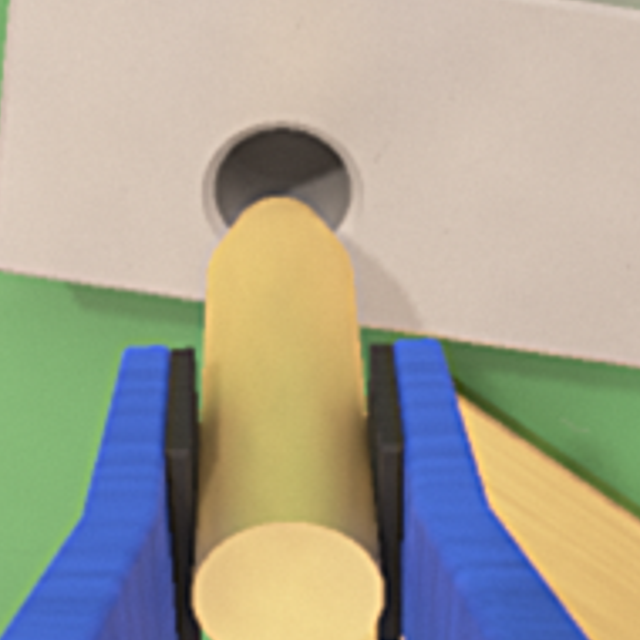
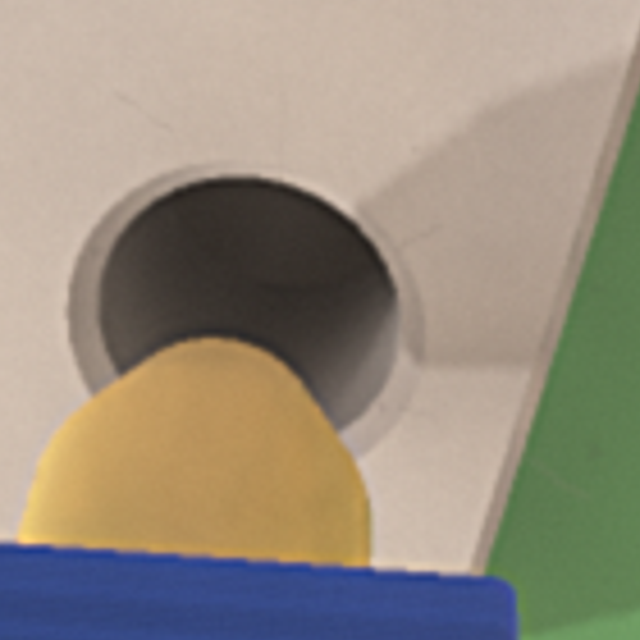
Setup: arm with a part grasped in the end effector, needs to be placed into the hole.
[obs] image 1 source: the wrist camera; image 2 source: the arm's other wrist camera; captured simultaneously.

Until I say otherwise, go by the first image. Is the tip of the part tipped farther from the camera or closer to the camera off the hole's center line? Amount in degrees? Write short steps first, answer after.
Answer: Tip at (279, 237)
50 mm back along its center line: (285, 502)
If it were straight, that would be at (263, 477)
The difference has a component of 23.6 px farther from the camera
At about 9.1 px/mm, that's 23.6 / 9.1 = 2.6 mm
Its tail end leans asin(2.6 / 50) = 3° that way, so its tip points closer to the camera
=> 3 deg closer
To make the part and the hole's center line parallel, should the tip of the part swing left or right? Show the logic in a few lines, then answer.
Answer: Tip at (279, 237)
50 mm back along its center line: (285, 502)
If it were straight, that would be at (263, 477)
The difference has a component of 23.8 px right
At about 10.98 px/mm, that's 23.8 / 10.98 = 2.2 mm
Its tail end leans asin(2.2 / 50) = 3° that way, so its tip points left
=> Right
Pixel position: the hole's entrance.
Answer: (282, 196)
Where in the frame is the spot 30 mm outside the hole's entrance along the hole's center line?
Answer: (275, 314)
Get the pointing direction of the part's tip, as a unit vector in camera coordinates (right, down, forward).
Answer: [-0.01, -0.52, 0.85]
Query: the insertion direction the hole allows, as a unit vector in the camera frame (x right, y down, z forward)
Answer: [0.03, -0.47, 0.88]
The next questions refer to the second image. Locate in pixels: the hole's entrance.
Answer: (246, 331)
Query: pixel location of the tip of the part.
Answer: (217, 432)
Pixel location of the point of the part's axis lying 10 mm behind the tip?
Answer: (201, 527)
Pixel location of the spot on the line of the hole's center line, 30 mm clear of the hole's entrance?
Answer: (163, 631)
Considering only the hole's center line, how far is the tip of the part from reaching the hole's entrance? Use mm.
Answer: 11.4 mm
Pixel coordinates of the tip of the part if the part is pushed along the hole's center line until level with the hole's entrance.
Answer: (244, 332)
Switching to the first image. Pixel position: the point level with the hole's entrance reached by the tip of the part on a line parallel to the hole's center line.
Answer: (281, 195)
